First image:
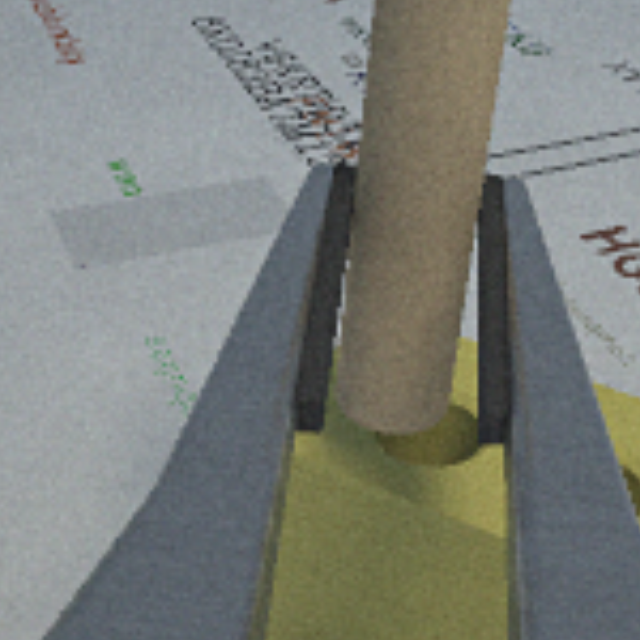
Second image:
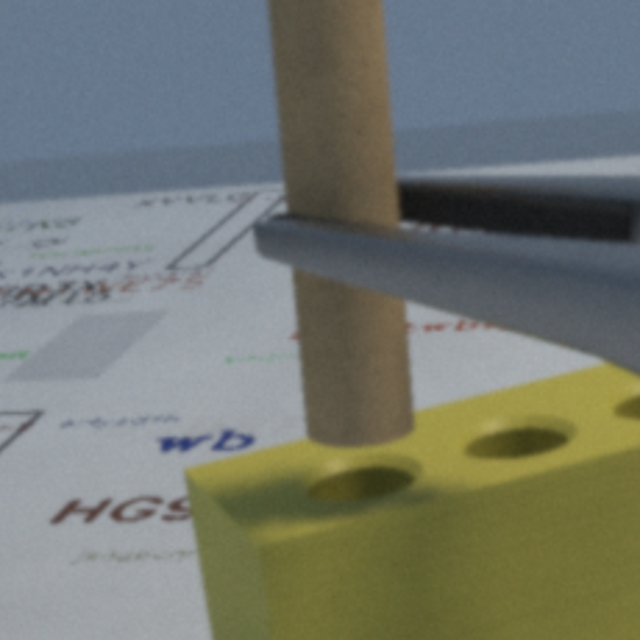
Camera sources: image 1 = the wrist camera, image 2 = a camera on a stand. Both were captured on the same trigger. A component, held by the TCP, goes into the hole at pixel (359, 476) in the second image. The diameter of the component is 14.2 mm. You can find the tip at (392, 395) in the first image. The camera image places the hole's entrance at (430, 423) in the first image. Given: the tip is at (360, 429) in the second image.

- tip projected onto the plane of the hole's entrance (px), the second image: (370, 497)
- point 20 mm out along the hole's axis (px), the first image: (440, 299)
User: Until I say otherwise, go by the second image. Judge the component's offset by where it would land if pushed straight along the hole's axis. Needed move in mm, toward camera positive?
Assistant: -8.5 mm
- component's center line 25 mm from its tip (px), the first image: (413, 228)
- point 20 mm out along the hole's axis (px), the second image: (339, 336)
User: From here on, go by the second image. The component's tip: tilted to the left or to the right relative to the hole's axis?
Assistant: left
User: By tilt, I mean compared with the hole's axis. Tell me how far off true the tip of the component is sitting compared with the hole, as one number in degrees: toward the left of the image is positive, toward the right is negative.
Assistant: 3.3°
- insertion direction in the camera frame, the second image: [0.14, 0.95, 0.28]
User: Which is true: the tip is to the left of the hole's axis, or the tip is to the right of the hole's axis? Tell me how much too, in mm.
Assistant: right, 1.0 mm
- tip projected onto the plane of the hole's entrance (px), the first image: (389, 454)
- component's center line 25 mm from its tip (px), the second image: (345, 243)
